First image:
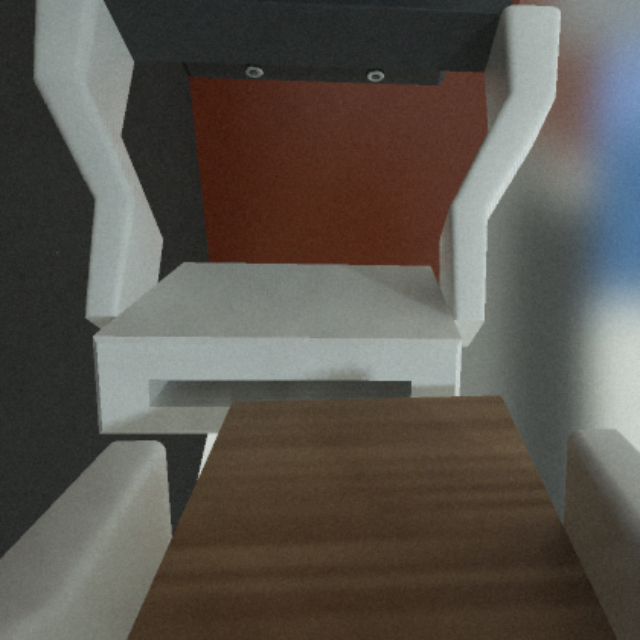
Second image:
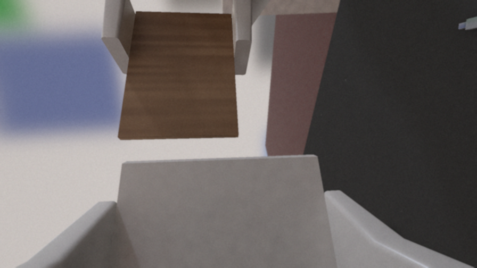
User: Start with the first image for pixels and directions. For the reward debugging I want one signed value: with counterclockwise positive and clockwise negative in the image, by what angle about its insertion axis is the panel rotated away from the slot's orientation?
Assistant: 2°
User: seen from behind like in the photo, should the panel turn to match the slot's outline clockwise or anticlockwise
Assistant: clockwise
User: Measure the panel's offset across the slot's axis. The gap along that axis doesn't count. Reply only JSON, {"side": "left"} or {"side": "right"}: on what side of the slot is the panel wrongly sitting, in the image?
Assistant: {"side": "right"}
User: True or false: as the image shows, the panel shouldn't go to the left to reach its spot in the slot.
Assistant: False
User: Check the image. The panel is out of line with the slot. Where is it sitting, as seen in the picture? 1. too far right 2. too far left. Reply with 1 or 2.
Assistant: 1
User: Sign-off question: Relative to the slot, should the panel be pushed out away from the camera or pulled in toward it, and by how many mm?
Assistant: Out away from the camera, 4.3 mm
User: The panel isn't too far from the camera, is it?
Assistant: No, it isn't.
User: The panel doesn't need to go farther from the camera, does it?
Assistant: Yes, it does.
